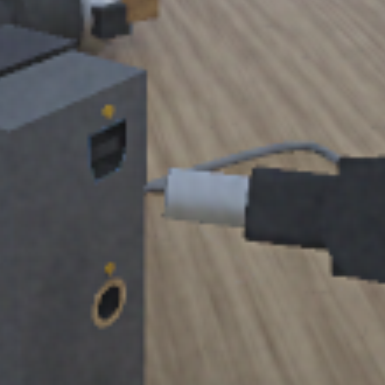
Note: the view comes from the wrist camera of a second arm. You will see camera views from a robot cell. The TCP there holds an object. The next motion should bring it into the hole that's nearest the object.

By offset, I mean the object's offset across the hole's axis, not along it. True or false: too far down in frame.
True

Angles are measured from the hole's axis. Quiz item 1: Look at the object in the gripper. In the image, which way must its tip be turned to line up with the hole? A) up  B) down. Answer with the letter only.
A

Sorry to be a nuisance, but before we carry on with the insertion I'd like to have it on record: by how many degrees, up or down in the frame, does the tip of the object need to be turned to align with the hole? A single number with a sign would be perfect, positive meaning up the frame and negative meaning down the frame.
+11°

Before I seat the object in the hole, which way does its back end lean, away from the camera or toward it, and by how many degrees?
Away from the camera, by 21 degrees.

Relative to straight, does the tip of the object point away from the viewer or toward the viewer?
toward

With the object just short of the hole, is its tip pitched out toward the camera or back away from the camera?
Out toward the camera
